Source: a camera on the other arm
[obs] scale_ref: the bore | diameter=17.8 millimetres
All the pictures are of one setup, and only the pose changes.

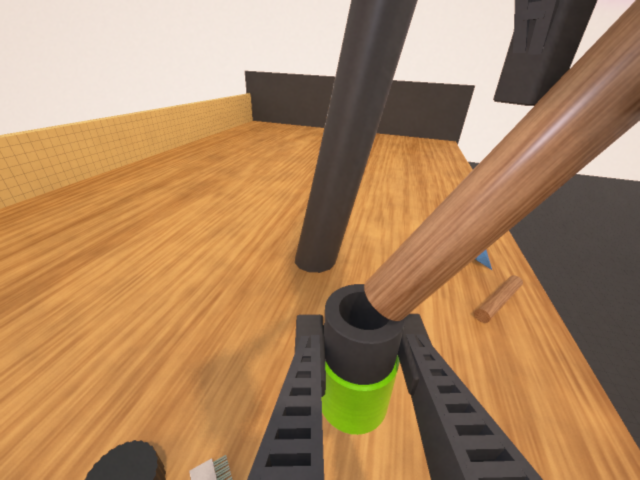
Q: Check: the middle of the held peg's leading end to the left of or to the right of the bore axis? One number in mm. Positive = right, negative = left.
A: 6
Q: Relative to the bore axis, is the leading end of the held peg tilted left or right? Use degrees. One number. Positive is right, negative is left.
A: -30
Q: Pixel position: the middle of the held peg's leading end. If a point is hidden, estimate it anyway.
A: [384, 298]
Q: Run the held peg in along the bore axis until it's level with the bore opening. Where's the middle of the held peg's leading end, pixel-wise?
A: [382, 309]
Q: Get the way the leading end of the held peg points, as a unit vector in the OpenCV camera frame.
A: [-0.51, 0.69, 0.51]

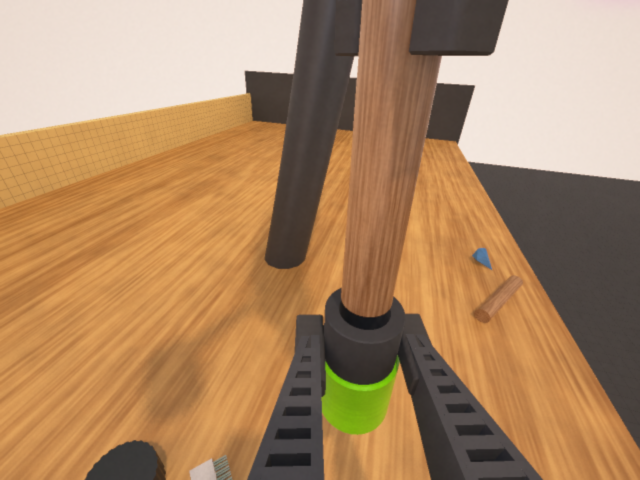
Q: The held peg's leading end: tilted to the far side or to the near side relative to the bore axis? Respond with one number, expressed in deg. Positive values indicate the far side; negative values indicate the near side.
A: 0
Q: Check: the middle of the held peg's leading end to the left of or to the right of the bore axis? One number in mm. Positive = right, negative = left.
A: 0
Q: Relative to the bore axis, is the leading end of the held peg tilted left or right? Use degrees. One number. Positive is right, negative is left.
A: 0
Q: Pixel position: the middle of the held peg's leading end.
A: [366, 297]
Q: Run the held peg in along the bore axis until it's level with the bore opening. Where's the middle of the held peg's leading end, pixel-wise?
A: [364, 309]
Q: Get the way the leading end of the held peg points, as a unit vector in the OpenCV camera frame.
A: [-0.02, 0.85, 0.53]

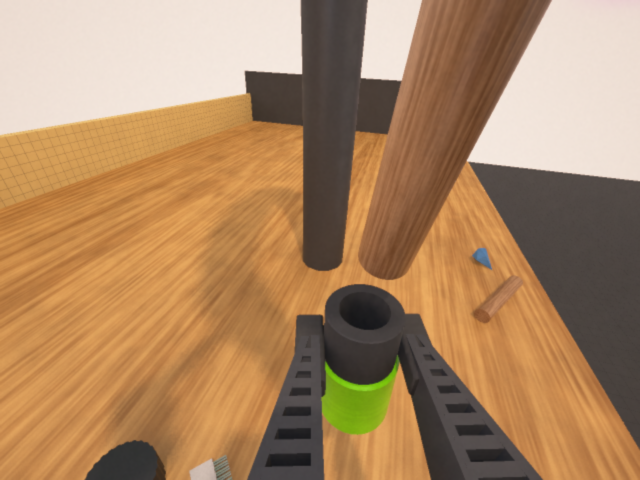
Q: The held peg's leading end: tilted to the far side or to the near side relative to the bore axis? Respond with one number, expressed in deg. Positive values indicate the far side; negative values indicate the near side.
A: 18
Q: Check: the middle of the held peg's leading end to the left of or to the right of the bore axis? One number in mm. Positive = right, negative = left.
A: 4
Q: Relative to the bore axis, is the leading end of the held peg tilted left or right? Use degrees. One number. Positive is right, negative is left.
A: -7
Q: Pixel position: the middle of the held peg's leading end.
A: [384, 257]
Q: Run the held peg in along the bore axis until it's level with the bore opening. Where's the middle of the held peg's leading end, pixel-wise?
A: [376, 301]
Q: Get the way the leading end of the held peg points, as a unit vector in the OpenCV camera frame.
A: [-0.05, 0.62, 0.78]

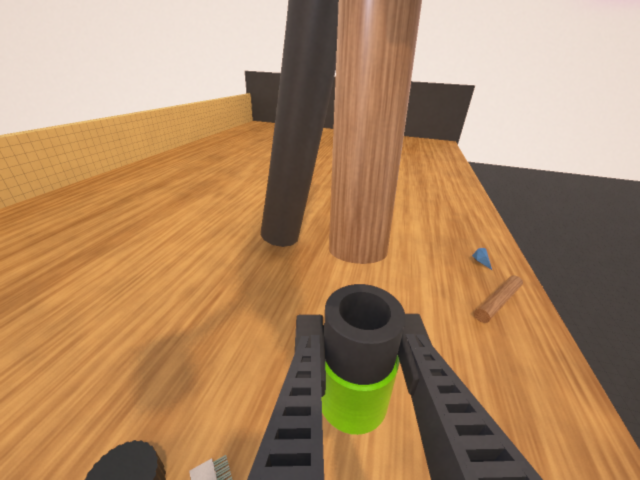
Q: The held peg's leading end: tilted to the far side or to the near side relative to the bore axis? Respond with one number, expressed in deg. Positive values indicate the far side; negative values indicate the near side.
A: -8
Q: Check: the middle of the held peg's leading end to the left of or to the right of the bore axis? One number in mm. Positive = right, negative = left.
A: -4
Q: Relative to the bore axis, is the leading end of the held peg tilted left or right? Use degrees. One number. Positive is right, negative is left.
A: 1
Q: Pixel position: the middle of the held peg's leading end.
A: [357, 249]
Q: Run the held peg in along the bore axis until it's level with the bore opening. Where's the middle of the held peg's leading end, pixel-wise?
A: [351, 314]
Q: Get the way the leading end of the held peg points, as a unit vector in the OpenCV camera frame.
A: [-0.02, 0.91, 0.41]

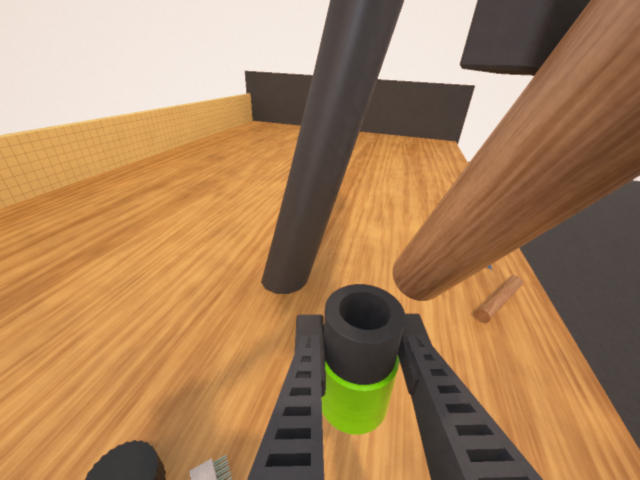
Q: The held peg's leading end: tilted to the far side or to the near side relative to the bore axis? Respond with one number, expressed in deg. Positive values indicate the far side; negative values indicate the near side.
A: 32
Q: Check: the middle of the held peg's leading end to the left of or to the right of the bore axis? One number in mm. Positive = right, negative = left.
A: 15
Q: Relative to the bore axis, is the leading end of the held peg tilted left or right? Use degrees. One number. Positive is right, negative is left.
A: -11
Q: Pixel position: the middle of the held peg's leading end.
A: [418, 274]
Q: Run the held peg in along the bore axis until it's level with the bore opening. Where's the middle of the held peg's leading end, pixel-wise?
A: [410, 307]
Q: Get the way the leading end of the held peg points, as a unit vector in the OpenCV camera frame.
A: [-0.02, 0.42, 0.91]

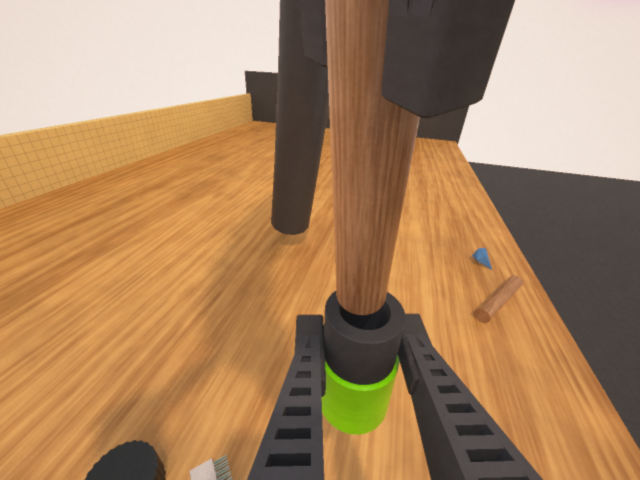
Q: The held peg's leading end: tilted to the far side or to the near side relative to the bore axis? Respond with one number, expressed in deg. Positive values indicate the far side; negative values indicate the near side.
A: 15
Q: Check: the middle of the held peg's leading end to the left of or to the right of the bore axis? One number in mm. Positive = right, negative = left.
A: -2
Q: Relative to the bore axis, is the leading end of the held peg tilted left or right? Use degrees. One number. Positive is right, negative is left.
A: 1
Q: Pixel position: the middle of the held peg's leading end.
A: [360, 292]
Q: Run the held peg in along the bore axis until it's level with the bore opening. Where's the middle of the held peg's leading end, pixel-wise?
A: [359, 302]
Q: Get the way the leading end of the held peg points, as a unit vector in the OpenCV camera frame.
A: [0.06, 0.69, 0.72]

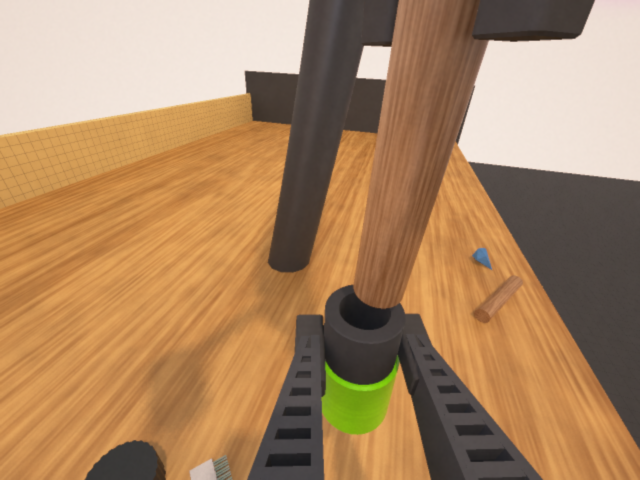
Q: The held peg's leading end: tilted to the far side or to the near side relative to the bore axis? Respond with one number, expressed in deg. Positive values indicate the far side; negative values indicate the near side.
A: 7
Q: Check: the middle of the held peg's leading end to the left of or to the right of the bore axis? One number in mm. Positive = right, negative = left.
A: 3
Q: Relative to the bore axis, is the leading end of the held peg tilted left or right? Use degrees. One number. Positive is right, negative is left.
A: -3
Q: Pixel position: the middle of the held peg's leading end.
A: [378, 287]
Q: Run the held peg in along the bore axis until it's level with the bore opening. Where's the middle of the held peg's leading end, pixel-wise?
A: [375, 304]
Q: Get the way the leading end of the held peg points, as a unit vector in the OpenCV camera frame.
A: [-0.04, 0.78, 0.63]

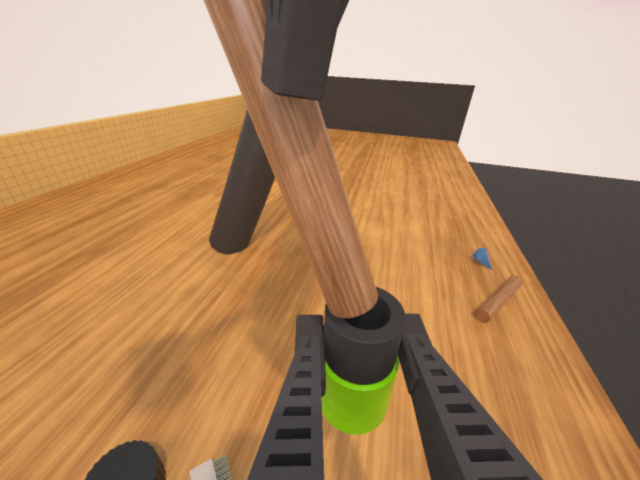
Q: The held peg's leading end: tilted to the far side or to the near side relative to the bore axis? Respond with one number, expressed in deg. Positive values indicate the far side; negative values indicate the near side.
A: -4
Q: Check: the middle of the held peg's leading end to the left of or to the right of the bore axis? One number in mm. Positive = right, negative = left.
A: -4
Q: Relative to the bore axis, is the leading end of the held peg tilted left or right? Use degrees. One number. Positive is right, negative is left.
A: 21
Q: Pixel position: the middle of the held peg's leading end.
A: [352, 300]
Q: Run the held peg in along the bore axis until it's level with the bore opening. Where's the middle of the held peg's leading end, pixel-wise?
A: [351, 312]
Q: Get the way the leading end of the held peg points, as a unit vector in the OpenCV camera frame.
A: [0.32, 0.86, 0.39]
